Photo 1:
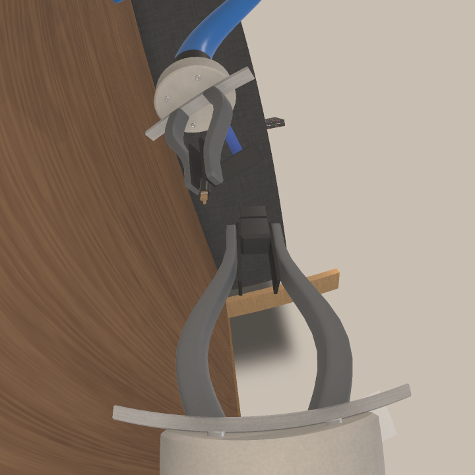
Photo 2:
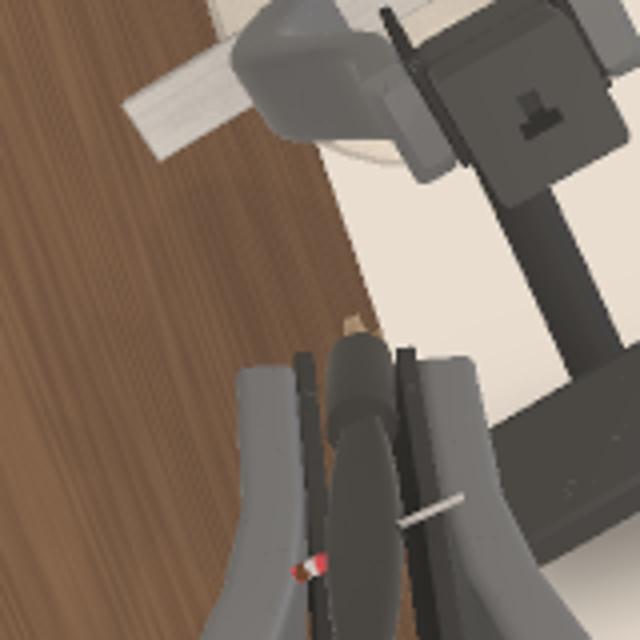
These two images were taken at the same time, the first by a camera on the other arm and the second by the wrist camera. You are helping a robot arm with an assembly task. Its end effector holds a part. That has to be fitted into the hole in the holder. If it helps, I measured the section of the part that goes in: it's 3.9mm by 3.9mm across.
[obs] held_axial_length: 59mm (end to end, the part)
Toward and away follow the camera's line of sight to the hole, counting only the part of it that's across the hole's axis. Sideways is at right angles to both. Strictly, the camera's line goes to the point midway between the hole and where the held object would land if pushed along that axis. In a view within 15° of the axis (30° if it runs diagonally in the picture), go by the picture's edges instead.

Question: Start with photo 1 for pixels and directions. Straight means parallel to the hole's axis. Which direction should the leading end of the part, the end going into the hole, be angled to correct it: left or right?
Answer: left
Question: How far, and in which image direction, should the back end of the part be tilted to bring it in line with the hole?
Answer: 2° to the right
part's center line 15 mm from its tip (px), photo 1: [205, 187]
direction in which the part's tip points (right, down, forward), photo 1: [0.07, 0.70, -0.71]
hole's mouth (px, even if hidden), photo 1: [252, 216]
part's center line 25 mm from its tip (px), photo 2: [361, 436]
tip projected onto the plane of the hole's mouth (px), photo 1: [203, 203]
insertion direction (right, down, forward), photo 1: [0.02, 0.72, -0.70]
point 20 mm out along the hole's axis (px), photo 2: [574, 162]
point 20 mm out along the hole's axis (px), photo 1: [249, 196]
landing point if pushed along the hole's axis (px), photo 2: [357, 324]
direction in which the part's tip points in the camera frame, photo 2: [0.04, -0.44, 0.90]
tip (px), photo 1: [204, 201]
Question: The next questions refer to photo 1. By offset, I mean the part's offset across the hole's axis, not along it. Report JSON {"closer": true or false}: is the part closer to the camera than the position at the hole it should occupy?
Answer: {"closer": true}
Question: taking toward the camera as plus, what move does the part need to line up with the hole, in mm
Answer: -9 mm
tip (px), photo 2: [359, 331]
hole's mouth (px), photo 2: [535, 112]
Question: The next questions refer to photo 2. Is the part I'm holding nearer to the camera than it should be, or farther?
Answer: It's farther than it should be.
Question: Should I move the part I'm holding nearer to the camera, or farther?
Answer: I should move it nearer.
